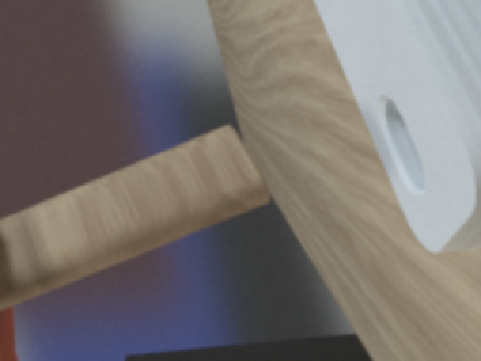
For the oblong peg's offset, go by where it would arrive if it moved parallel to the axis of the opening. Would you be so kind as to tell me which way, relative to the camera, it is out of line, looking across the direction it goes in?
Toward the camera

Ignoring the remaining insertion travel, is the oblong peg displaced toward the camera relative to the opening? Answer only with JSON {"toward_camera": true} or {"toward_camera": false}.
{"toward_camera": true}

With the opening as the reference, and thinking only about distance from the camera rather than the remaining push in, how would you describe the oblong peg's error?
Closer to the camera than the target

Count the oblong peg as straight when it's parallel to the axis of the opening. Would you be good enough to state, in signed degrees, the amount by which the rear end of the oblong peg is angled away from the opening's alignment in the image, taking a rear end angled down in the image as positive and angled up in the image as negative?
+14°

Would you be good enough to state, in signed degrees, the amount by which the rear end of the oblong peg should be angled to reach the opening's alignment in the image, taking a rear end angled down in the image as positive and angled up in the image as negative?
-14°

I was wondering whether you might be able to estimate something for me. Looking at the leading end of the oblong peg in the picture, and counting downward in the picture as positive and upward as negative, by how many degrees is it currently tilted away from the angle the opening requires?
-14°
